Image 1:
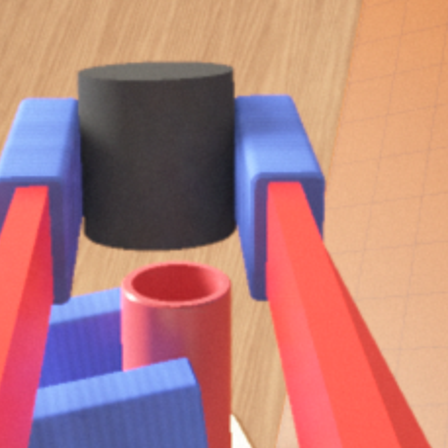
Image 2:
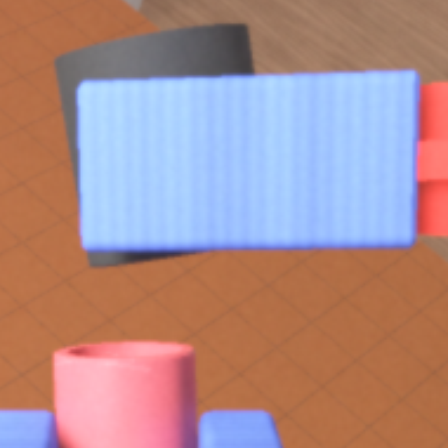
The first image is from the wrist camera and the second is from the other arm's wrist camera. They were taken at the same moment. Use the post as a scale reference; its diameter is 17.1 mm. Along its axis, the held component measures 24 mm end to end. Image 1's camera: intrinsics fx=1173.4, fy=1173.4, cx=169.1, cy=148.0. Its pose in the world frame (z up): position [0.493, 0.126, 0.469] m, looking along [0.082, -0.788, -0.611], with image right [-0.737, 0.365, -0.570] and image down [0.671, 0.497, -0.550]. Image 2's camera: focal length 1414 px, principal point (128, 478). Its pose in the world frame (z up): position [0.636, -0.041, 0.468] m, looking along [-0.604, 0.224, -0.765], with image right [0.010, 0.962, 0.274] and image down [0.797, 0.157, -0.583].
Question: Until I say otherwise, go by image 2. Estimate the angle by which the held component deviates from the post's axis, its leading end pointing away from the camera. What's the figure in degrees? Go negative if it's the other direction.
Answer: -1
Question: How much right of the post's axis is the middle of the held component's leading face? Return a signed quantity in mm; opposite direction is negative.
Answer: +7
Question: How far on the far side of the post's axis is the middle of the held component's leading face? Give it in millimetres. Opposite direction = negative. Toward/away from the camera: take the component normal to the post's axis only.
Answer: -4
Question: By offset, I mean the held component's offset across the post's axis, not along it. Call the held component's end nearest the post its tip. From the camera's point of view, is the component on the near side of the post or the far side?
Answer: The near side.
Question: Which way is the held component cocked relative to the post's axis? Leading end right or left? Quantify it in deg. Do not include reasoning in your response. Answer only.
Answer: right, 8 degrees
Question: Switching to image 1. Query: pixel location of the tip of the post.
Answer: (176, 282)
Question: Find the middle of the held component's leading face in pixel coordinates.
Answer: (160, 231)
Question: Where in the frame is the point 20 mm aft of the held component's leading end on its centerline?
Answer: (156, 94)
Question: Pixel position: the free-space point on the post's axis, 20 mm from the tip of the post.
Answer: (174, 159)
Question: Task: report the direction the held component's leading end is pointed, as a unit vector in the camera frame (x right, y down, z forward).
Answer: [0.03, 0.98, 0.18]
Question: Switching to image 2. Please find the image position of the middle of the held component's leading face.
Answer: (183, 251)
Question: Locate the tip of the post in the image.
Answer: (124, 350)
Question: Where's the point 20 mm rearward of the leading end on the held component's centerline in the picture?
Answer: (155, 75)
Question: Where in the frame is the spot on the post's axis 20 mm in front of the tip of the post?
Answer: (119, 180)
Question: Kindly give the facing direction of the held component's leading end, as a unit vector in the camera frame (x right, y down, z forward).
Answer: [0.17, 0.97, 0.19]
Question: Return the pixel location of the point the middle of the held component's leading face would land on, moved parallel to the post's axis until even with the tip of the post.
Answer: (185, 351)
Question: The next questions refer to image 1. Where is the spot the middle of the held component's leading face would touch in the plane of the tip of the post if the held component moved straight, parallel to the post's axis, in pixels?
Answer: (161, 304)
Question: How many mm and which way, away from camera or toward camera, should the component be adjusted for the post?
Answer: 8 mm away from the camera.
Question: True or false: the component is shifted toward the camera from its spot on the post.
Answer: True
